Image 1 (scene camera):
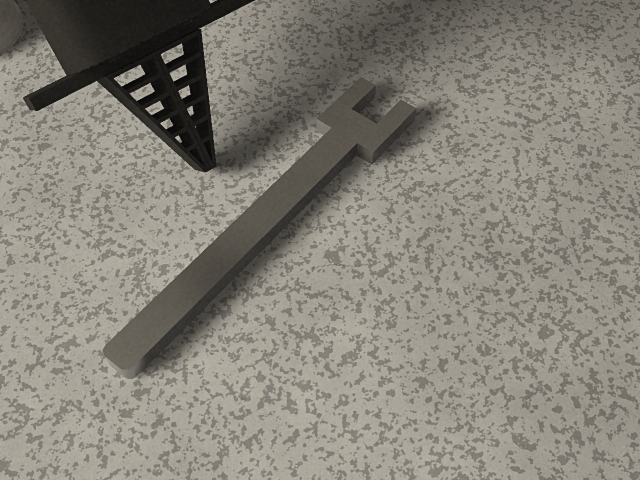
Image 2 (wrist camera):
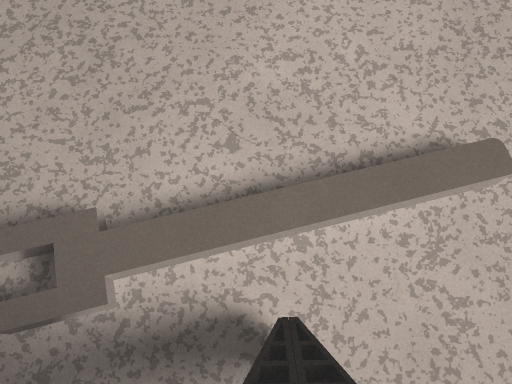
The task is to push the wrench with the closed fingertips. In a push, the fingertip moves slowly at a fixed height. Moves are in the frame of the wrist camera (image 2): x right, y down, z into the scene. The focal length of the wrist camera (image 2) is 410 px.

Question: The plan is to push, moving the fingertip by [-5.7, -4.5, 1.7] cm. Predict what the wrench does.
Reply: It slides, and turns clockwise by about 20° (seen from above).

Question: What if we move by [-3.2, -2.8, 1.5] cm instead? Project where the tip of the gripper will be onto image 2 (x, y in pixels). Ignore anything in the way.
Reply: [190, 239]

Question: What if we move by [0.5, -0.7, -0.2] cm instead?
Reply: [304, 315]
